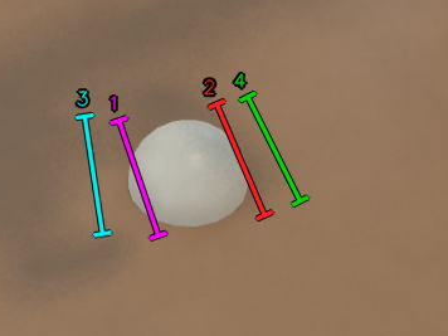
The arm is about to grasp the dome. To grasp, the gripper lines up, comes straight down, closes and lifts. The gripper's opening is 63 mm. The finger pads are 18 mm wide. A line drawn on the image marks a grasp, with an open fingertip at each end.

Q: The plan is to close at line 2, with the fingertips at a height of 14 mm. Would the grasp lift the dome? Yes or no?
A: No
